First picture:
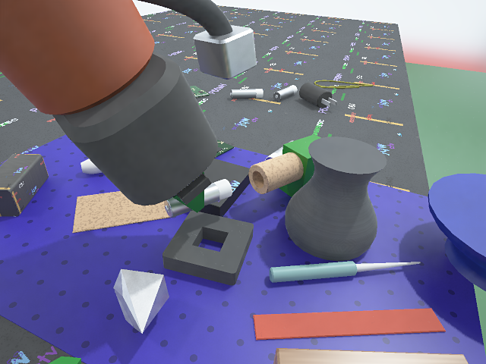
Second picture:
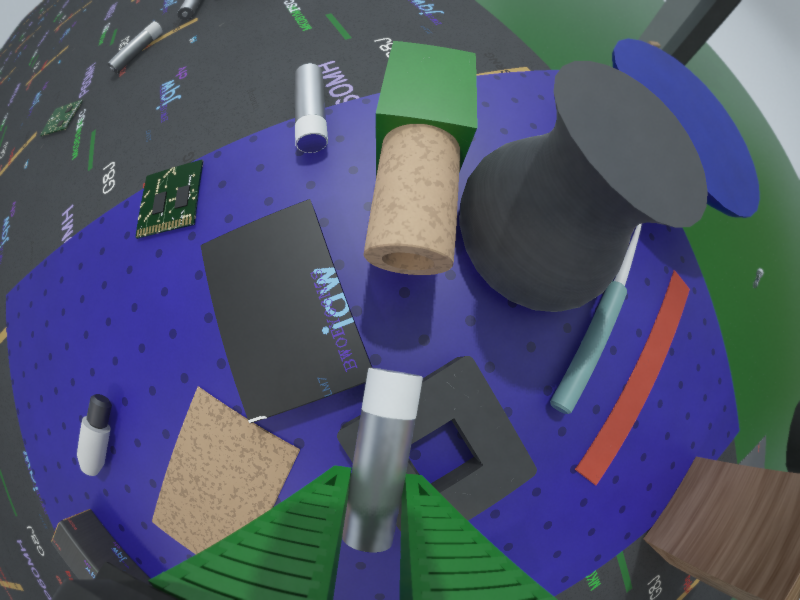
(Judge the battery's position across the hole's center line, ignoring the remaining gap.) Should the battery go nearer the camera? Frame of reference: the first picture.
No
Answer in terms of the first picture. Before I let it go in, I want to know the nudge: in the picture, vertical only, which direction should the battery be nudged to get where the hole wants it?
Down
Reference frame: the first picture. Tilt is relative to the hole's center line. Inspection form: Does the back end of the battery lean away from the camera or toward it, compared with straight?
The back end leans 2° away from the camera.
